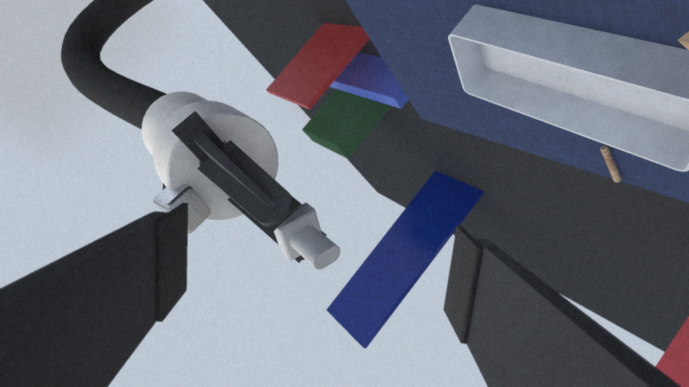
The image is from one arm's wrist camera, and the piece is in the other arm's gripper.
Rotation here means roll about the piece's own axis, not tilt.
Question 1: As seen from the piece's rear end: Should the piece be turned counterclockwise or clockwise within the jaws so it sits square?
Clockwise

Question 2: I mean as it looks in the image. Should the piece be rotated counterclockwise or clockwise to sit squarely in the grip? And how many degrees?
18° counterclockwise
